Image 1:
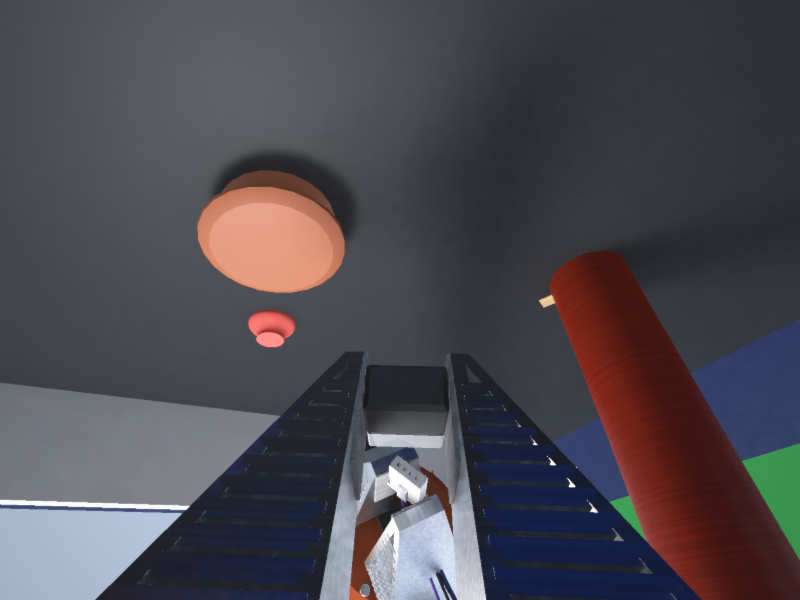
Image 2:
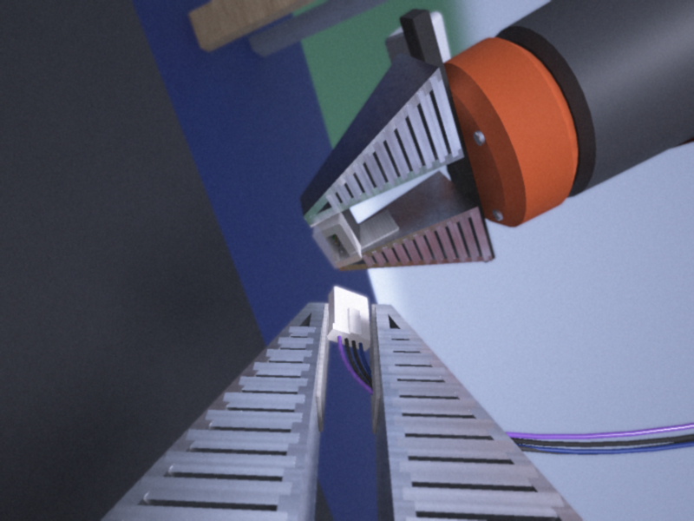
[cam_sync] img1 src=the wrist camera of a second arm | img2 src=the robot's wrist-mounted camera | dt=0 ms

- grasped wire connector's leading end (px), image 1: (408,471)
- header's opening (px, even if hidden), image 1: (405,425)
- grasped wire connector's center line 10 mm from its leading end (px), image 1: (407,481)
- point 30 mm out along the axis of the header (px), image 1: (405,461)
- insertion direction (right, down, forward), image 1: [-0.03, -0.63, -0.78]
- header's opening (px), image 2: (337,247)
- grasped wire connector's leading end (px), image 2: (347,296)
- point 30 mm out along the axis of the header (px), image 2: (335,302)
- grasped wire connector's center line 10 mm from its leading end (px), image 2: (348,318)
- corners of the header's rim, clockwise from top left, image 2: (324,238), (335,233), (350,256), (339,260)
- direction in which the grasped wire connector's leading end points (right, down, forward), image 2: [-0.01, -0.67, 0.75]
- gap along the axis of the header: 27.6 mm
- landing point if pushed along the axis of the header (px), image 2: (347,246)
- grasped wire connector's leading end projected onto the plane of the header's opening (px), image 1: (409,439)
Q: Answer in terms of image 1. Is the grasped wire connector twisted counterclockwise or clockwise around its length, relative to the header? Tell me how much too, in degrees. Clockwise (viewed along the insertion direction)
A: 35.4 deg counterclockwise
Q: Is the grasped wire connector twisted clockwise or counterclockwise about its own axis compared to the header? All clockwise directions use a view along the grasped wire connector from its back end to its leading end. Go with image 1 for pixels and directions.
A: counterclockwise
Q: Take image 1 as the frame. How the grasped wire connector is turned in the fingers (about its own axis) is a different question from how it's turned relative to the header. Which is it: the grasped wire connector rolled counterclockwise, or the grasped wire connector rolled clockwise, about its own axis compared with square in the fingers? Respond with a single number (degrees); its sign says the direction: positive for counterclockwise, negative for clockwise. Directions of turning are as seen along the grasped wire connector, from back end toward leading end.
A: -28.4
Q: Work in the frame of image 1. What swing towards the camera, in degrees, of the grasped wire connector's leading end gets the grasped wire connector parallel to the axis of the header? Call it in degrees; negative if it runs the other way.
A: 2.3
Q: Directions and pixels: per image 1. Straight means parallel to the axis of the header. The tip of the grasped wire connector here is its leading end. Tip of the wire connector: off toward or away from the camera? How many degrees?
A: Away, 2.3°
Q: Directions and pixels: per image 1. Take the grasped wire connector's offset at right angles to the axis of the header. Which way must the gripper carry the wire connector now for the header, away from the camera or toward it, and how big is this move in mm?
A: Away from the camera, 4.1 mm.
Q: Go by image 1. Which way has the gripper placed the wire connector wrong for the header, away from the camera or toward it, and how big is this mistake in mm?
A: Toward the camera, 4.1 mm.
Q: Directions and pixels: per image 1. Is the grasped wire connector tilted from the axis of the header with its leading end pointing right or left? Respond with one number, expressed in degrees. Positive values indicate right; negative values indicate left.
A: 0.2
